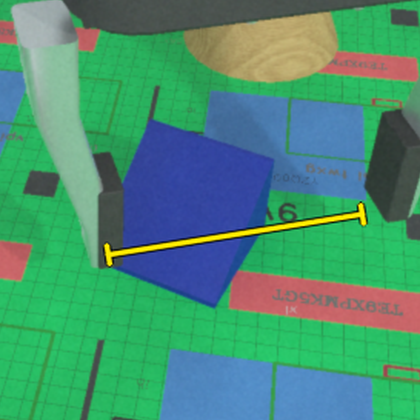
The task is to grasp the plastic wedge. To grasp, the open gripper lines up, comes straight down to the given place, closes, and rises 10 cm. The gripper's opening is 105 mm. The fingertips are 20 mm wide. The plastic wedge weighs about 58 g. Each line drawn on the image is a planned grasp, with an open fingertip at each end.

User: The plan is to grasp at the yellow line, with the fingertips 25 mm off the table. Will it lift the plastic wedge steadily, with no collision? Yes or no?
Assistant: No
